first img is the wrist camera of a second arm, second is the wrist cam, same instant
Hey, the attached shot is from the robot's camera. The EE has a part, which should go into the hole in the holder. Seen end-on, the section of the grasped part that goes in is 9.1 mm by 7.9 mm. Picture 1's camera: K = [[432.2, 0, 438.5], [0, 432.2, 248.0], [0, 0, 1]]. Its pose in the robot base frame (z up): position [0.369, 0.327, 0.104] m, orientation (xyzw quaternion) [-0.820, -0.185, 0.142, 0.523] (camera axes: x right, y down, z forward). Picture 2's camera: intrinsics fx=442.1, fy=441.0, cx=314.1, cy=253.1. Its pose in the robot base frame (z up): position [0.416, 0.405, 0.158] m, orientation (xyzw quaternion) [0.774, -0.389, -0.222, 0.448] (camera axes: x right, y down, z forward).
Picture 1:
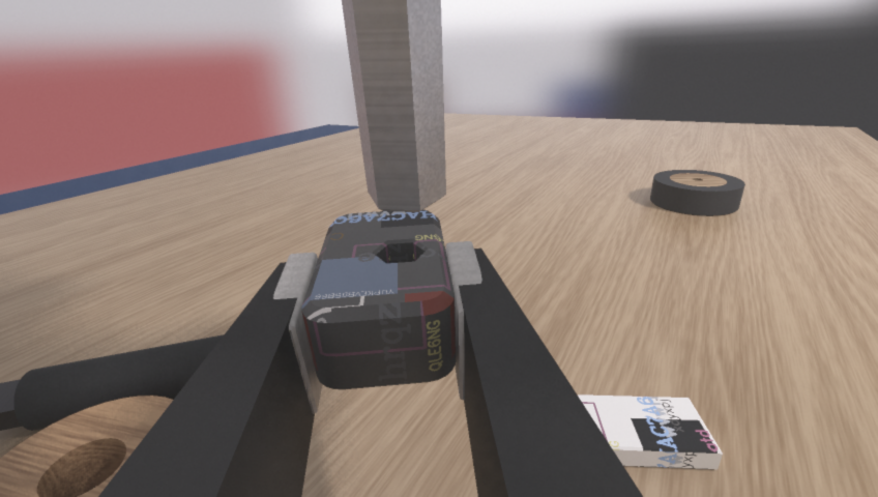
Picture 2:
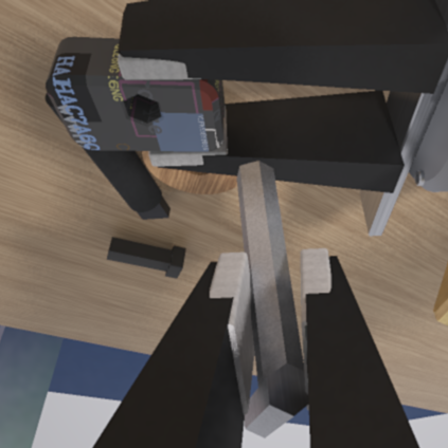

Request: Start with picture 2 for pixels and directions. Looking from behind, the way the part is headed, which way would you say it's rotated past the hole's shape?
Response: Clockwise.
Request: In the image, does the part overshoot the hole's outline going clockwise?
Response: Yes.
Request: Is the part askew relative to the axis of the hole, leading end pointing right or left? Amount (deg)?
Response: 5.5° left
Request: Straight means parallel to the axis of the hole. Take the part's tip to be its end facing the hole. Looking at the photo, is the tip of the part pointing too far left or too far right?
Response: It's pointing too far left.
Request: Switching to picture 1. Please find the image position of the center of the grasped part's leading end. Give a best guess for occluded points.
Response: (406, 197)
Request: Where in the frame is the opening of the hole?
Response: (400, 250)
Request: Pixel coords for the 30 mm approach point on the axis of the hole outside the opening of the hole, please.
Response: (385, 88)
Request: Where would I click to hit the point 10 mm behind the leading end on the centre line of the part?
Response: (399, 108)
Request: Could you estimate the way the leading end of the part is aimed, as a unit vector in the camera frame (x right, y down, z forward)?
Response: [0.03, 0.83, 0.55]
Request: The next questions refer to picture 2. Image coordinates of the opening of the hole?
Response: (142, 110)
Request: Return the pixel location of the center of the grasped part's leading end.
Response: (254, 171)
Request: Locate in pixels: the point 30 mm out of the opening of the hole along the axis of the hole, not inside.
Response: (126, 206)
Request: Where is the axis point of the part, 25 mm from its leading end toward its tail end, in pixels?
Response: (266, 264)
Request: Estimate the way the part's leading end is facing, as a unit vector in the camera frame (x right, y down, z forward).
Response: [-0.16, -0.87, 0.47]
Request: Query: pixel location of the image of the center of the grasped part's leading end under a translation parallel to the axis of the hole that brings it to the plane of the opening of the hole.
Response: (254, 106)
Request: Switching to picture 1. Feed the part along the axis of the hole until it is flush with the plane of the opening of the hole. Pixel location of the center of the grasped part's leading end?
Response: (418, 346)
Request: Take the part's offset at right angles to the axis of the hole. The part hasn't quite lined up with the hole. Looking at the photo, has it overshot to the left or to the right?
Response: It has overshot to the right.
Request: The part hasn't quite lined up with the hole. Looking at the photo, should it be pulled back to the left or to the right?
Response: It should be pulled back to the left.
